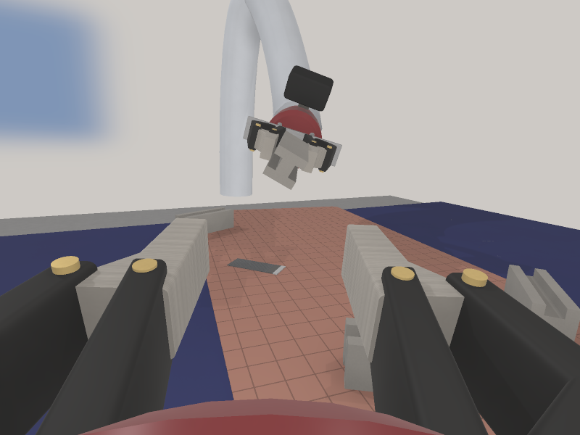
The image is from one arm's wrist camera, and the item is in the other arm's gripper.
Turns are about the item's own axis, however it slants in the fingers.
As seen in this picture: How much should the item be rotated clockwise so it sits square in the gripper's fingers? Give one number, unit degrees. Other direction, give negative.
-14

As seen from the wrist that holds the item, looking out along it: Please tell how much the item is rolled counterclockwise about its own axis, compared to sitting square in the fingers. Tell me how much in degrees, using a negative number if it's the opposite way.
14

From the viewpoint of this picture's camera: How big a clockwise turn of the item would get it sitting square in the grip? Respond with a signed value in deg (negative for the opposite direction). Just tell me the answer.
-14

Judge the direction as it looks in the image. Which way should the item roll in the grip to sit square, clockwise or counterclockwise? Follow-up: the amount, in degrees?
counterclockwise, 14°
